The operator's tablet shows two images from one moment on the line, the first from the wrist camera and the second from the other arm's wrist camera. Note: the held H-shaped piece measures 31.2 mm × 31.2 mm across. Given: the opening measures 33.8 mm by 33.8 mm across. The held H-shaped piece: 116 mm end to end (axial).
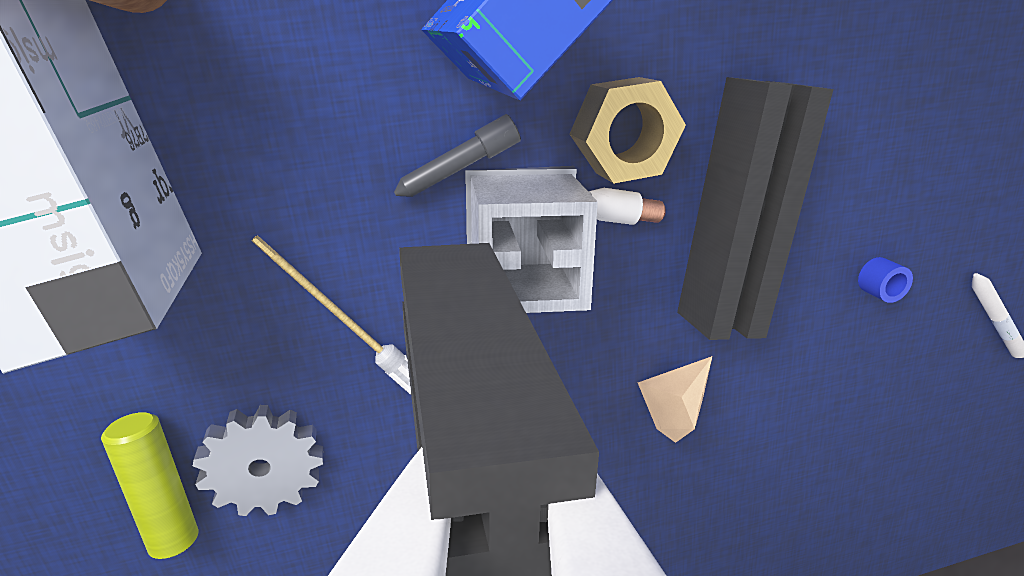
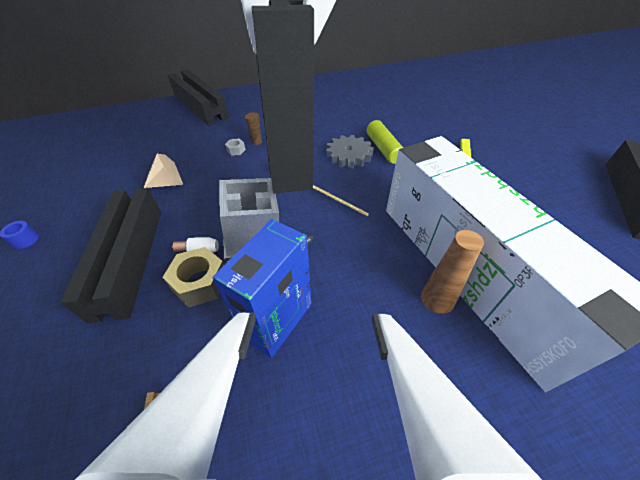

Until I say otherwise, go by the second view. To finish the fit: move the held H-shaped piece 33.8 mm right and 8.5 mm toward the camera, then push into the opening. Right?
No. That move goes the wrong way. Tilt the held H-shaped piece's tail end 5.2° right, pivoting on its tip. Move the held H-shaped piece 33.8 mm left and 8.5 mm toward the camera. Then guide it straight in.
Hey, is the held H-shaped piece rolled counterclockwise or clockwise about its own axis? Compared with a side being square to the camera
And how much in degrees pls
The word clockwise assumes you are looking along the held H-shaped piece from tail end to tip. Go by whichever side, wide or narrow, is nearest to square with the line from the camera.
Counterclockwise, 6.4°
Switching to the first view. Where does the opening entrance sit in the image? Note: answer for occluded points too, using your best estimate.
x=537, y=259
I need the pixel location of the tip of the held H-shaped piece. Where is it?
x=445, y=286
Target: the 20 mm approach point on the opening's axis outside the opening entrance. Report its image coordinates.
x=546, y=279
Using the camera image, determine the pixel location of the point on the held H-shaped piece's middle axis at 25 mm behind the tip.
x=454, y=317
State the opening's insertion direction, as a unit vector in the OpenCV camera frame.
[-0.12, -0.38, 0.92]
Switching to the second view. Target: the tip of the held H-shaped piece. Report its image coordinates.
x=290, y=179
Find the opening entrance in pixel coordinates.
x=248, y=195
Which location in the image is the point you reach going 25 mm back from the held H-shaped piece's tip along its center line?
x=288, y=152
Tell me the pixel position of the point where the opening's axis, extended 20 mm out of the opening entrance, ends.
x=246, y=175
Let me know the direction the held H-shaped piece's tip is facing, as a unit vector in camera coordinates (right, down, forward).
[-0.02, 0.67, 0.74]
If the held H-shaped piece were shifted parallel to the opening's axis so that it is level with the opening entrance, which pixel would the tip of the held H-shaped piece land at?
x=289, y=189
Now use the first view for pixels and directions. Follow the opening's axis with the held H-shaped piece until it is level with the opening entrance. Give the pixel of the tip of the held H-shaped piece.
x=445, y=275
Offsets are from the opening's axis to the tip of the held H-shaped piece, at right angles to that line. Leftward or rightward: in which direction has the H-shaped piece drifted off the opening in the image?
Leftward
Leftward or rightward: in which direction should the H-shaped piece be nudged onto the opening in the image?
Rightward
